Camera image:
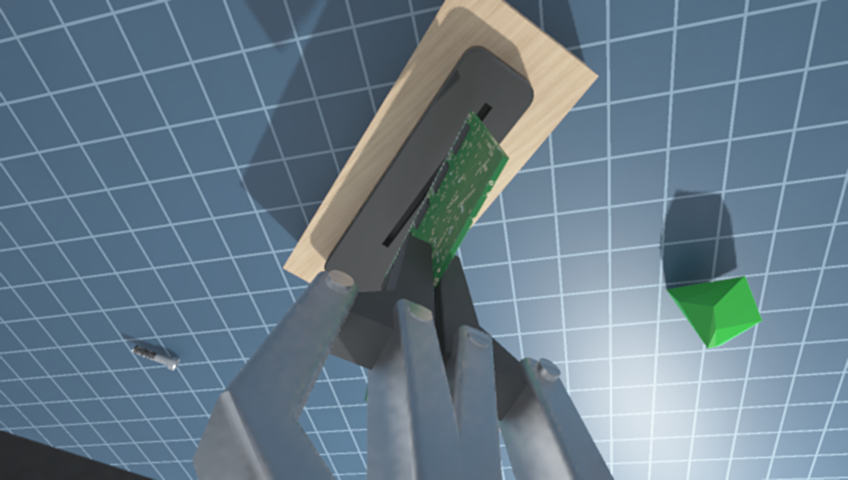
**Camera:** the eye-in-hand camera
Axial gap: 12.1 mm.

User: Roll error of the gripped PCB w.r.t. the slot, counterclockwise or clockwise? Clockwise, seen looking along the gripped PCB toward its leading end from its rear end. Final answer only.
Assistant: Counterclockwise

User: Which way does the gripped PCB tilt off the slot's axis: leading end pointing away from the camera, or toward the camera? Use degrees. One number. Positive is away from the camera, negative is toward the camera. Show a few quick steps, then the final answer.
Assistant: If it were straight, the gripped PCB would be seen about 27° from end-on
It's seen about 18° from end-on
Its rear end leans 27 - 18 = 9° toward the camera, so its leading end points away from the camera
So: +9

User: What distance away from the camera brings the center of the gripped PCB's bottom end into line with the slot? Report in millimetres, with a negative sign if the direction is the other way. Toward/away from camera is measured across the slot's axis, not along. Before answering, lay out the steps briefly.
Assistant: Leading end at (426, 200), slot at (432, 182)
Gap along the axis ≈ 12.1 mm
Pushed straight in, it lands at (428, 186)
Its miss has a component of 4.8 px away from the camera
Scale that way ≈ 2.37 px/mm
Offset = 4.8 / 2.37 = 2.0 mm
So: -2.0

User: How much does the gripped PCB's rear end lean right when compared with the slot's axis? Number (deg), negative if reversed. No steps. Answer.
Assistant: +4
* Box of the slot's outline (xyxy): [381, 102, 492, 248]
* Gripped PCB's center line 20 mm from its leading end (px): (426, 219)
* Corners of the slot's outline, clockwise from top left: (485, 102), (492, 107), (388, 248), (381, 244)
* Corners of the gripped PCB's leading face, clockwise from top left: (468, 114), (472, 116), (389, 275), (385, 273)
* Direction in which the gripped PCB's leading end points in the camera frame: [0.00, -0.39, 0.92]
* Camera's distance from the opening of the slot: 18.2 cm
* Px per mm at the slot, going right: 2.6
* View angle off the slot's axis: 24°
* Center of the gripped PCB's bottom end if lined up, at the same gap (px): (429, 195)
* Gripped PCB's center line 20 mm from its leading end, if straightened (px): (421, 227)
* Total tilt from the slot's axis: 10°
